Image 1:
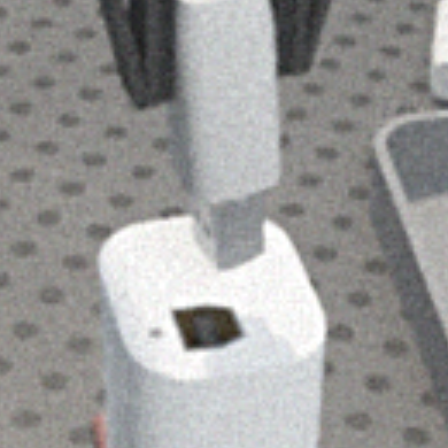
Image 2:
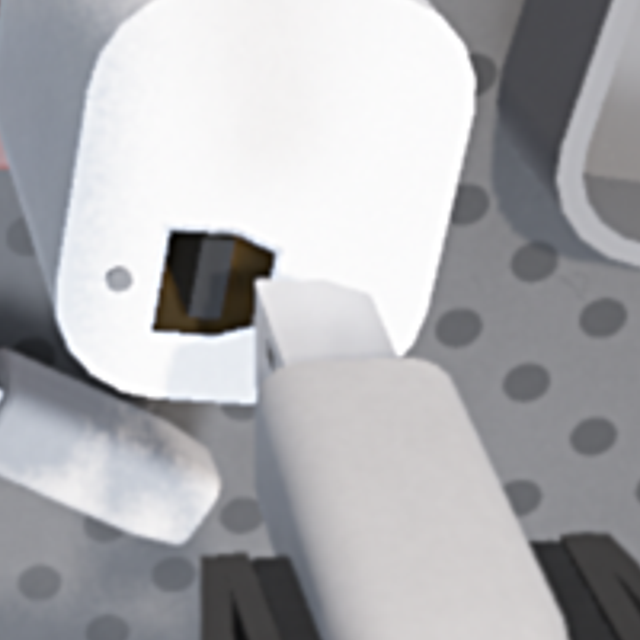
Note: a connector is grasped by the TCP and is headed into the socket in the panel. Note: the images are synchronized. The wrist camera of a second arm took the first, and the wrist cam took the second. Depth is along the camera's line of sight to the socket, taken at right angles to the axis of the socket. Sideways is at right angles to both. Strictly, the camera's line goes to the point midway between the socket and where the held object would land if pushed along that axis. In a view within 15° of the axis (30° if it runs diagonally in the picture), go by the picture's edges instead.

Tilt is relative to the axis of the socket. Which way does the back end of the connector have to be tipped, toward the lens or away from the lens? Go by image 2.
Away from the lens
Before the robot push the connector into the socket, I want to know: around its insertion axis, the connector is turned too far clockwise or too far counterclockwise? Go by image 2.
Too far counterclockwise
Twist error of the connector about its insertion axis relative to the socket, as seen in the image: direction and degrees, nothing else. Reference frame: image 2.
counterclockwise 9°
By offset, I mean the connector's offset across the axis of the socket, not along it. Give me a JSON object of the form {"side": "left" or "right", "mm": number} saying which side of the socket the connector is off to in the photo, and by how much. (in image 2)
{"side": "right", "mm": 4.5}
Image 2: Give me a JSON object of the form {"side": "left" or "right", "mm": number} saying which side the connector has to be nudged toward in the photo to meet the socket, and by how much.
{"side": "left", "mm": 4.5}
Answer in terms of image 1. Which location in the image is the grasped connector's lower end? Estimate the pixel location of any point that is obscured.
(231, 249)
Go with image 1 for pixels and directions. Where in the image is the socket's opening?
(208, 326)
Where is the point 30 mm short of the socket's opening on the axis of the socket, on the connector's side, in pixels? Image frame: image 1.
(210, 131)
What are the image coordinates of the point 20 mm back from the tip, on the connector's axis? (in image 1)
(222, 118)
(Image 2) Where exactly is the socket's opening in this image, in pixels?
(214, 284)
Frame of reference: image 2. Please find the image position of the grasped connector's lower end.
(311, 330)
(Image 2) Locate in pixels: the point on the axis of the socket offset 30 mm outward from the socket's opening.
(337, 556)
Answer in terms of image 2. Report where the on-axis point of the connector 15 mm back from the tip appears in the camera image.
(362, 465)
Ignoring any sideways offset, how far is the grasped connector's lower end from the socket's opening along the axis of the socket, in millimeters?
9.7 mm
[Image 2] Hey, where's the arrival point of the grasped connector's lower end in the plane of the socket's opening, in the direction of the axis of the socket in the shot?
(273, 254)
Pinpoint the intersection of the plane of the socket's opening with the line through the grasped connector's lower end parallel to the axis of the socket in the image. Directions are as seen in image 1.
(230, 309)
